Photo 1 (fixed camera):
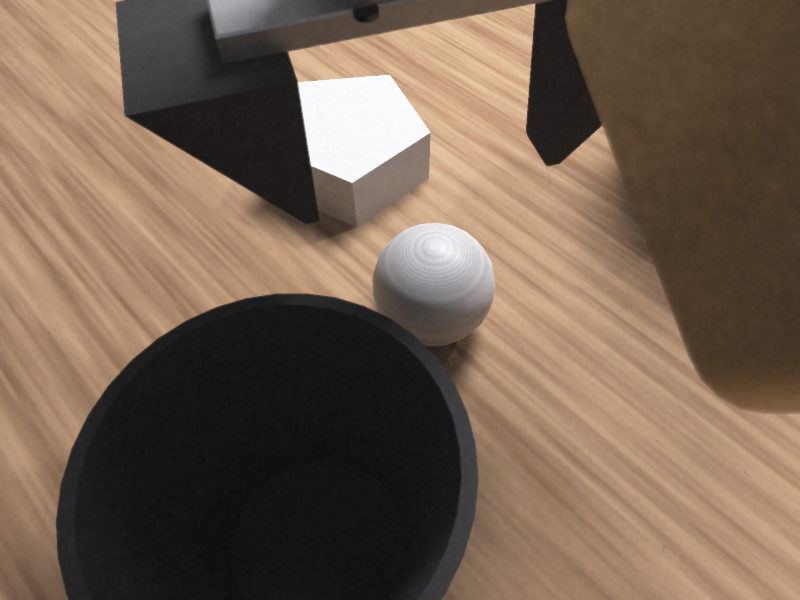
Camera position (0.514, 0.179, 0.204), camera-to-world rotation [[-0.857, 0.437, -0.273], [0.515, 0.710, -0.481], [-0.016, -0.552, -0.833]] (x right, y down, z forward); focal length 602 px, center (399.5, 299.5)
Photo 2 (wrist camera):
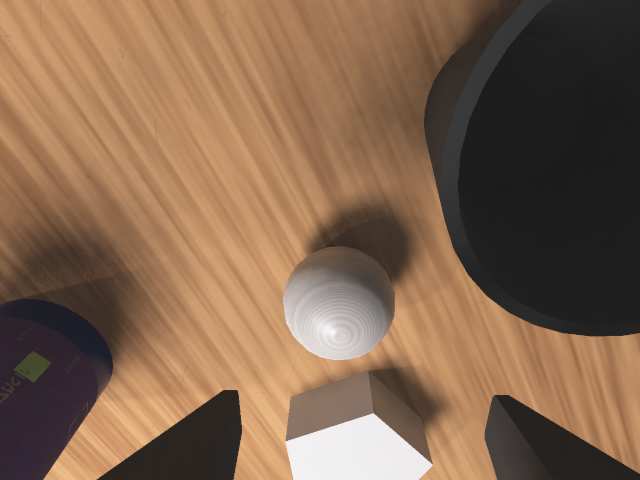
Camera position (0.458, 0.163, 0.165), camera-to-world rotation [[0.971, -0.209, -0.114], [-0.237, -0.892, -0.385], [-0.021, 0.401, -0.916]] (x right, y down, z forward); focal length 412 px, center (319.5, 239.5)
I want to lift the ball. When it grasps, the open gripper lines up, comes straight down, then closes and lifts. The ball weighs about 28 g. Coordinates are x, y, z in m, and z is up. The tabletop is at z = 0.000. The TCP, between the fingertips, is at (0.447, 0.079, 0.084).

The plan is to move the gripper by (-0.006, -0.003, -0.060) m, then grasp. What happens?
It's held firmly, and lifts cleanly.

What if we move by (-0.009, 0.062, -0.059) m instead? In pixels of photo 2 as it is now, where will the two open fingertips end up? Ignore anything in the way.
(193, 144) and (385, 145)

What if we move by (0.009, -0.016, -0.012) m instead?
(294, 414) and (510, 418)

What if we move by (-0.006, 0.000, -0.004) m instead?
(222, 402) and (460, 407)

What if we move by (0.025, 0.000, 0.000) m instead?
(332, 394) and (588, 399)

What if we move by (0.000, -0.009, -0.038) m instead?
(269, 345) and (452, 348)
